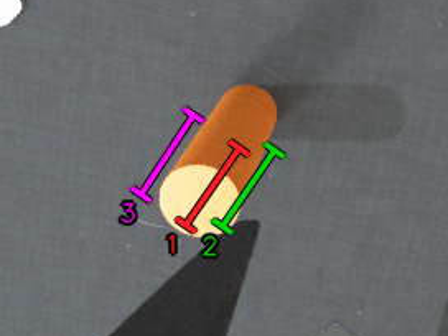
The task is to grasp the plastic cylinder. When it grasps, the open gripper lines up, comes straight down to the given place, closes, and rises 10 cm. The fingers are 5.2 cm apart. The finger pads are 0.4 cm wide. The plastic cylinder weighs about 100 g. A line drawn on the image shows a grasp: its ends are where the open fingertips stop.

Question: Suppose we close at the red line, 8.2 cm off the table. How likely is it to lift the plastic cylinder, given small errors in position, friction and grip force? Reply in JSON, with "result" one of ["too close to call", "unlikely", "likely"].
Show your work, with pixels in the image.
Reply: Open fingertips: (185, 225) and (239, 148)
Way in: clear.
The fingers overlap it by 2.2 cm from their tips.
Width at the pads: 3.7 cm
Once gripped, the pads press on it about 5° from head-on.
Weight: about 100 g
Center of mass: (227, 149), 0.3 cm horizontally from the middle of where it's gripped
The pads can hold that.
Answer: {"result": "likely"}
